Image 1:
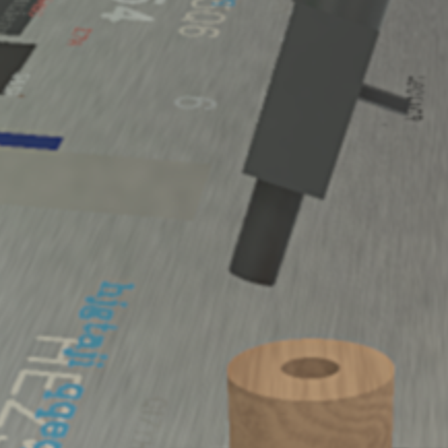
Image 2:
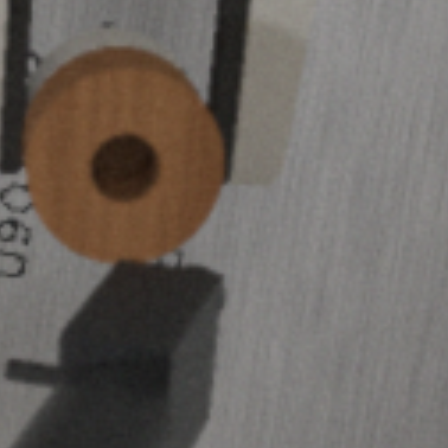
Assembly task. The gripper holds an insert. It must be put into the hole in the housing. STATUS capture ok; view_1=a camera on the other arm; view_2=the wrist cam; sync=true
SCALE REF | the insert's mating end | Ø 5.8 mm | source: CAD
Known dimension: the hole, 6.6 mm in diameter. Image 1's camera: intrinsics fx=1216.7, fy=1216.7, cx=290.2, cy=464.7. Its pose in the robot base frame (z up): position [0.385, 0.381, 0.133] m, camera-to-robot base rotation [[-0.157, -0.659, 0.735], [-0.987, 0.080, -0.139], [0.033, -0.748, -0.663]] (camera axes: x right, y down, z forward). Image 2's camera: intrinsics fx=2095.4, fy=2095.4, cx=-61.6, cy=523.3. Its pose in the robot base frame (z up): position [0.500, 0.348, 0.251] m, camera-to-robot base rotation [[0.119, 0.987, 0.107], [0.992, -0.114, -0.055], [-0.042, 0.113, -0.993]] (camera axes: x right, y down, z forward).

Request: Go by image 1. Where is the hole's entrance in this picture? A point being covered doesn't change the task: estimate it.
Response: (310, 367)
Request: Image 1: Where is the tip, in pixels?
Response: (251, 277)
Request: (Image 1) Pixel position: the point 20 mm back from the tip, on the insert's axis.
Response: (306, 106)
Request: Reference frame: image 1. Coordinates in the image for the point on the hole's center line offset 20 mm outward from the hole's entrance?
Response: (309, 187)
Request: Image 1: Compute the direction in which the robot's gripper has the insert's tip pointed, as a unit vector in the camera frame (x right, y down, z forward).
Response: [-0.31, 0.89, 0.32]
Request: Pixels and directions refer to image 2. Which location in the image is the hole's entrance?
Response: (125, 168)
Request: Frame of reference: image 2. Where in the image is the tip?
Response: (195, 293)
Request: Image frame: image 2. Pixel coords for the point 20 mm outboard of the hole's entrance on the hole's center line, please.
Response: (142, 219)
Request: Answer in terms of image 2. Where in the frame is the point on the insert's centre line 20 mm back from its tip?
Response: (141, 375)
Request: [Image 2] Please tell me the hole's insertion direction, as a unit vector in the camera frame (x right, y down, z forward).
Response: [0.01, -0.38, 0.93]
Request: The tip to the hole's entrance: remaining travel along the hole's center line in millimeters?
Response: 7.3 mm
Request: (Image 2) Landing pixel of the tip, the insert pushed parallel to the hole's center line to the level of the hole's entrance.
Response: (187, 272)
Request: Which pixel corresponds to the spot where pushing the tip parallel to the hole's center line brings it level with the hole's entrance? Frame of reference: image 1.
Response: (252, 337)
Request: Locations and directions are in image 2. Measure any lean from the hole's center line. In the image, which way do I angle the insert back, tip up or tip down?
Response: Tip down
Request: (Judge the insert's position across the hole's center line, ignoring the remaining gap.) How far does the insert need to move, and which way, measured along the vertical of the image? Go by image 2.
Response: 10.0 mm toward the top
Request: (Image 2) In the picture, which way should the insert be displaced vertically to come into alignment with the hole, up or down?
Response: Up
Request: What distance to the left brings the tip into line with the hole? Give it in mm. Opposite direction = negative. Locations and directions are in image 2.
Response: 6.3
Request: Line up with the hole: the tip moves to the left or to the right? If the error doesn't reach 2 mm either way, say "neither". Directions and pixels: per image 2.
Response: Left
